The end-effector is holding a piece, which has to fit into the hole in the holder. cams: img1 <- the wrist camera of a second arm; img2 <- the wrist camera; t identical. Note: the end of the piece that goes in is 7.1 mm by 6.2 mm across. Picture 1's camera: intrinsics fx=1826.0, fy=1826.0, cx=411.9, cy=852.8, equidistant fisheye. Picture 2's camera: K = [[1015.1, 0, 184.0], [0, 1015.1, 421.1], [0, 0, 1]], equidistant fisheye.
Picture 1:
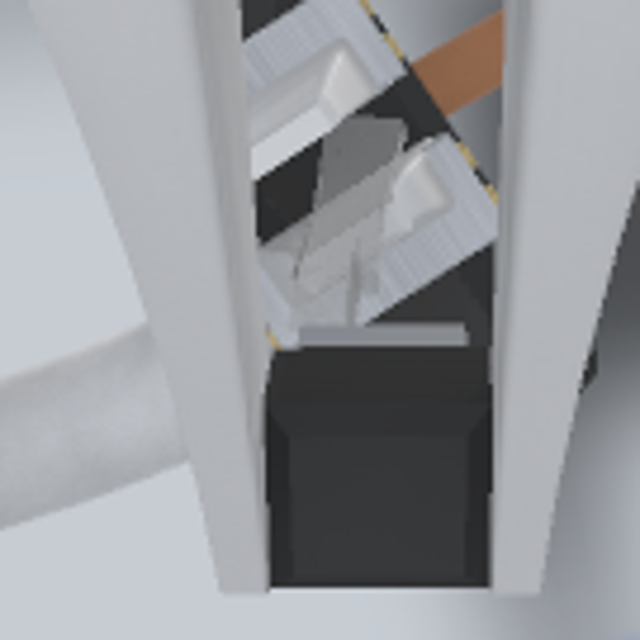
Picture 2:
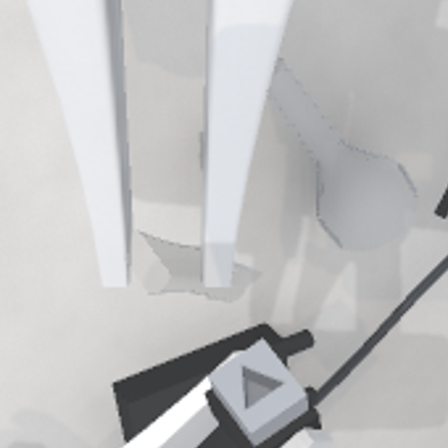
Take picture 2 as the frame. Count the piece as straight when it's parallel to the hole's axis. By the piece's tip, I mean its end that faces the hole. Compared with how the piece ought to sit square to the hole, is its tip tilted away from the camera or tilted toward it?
Away from the camera

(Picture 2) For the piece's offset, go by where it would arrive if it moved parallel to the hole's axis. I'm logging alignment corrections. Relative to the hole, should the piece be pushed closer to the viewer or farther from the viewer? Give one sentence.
It should be pushed closer to the viewer.

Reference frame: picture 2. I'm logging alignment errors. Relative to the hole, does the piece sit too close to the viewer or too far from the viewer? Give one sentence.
It sits too far from the viewer.

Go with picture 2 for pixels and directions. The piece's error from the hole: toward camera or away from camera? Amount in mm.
Away from camera, 7 mm.

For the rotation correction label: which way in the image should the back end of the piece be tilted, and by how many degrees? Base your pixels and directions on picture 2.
Right, 23°
